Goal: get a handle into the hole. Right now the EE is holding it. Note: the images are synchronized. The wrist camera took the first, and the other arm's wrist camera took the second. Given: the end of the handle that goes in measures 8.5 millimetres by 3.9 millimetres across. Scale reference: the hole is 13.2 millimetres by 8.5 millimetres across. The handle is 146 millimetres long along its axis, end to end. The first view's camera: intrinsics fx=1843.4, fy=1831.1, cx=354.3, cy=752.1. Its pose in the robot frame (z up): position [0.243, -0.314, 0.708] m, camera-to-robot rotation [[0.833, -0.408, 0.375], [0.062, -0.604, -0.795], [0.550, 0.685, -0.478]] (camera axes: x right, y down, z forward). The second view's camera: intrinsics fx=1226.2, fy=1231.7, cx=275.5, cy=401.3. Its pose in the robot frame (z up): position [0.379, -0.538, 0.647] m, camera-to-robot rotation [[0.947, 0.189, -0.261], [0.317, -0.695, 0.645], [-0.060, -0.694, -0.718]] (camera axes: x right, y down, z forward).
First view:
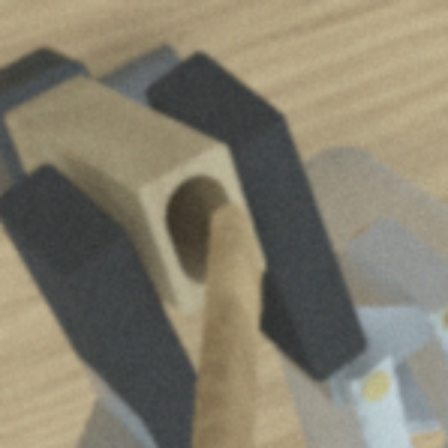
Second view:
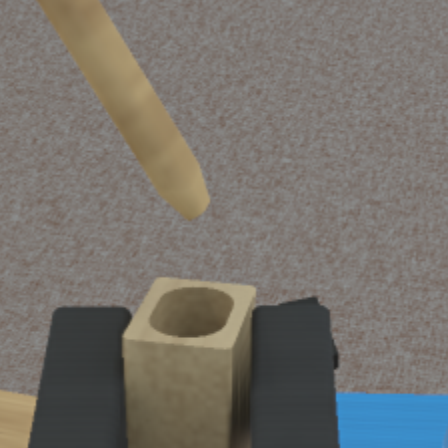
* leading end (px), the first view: (237, 224)
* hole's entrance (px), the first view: (204, 231)
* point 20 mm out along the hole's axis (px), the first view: (295, 282)
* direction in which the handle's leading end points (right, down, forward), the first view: [-0.02, -0.68, 0.73]
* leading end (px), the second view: (198, 210)
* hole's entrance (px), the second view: (192, 311)
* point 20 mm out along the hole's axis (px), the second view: (193, 134)
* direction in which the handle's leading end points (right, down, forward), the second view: [0.51, 0.79, 0.34]
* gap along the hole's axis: 10.3 mm
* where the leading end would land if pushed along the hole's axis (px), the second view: (198, 296)
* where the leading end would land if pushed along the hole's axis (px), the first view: (192, 199)
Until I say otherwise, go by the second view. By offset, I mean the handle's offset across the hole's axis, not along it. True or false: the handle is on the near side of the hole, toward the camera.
False
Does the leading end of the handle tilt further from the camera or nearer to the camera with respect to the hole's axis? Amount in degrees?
8 degrees nearer
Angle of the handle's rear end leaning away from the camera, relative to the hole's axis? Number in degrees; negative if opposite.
8
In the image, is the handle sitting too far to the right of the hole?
Yes
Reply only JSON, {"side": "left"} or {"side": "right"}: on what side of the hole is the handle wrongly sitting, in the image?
{"side": "right"}
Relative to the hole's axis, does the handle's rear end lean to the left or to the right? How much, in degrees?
32 degrees left
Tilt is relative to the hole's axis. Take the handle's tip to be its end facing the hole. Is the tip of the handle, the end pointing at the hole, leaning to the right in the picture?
Yes
